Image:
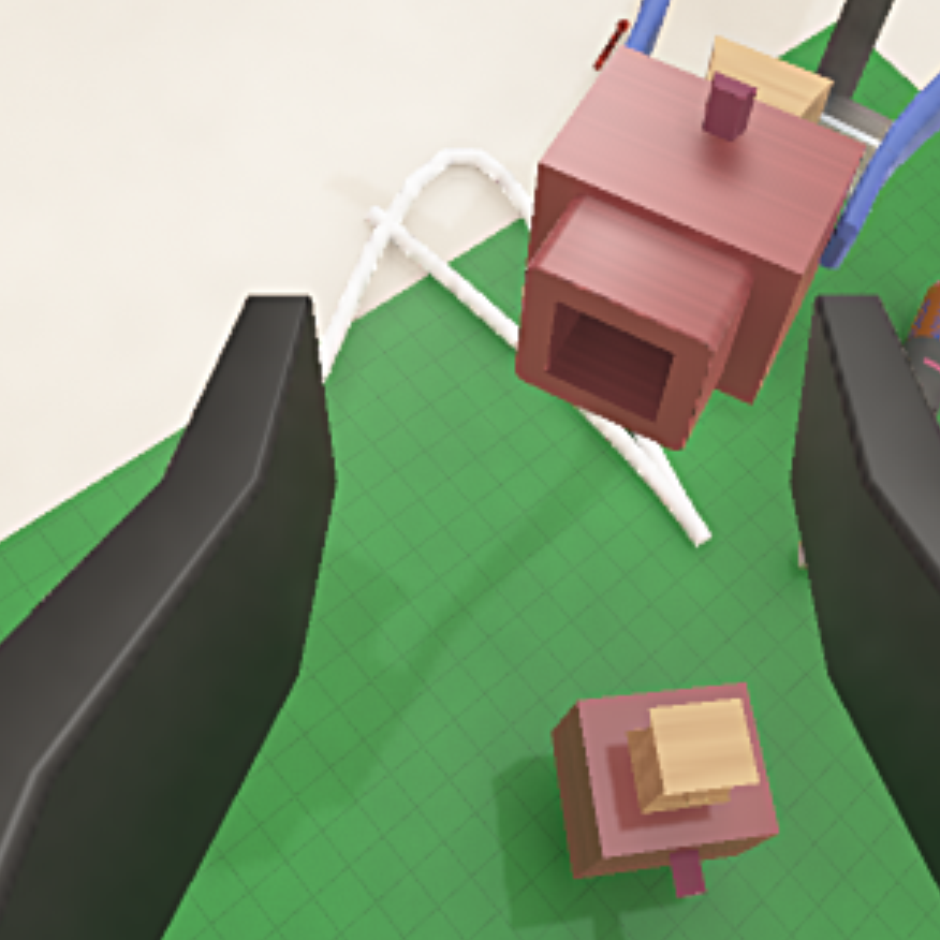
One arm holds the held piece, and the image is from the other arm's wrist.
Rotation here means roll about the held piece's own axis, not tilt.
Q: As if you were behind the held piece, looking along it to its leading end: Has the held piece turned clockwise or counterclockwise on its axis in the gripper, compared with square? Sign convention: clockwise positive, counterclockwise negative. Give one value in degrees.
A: +5.4
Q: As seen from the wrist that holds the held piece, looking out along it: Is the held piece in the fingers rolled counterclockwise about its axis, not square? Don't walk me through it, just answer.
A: No
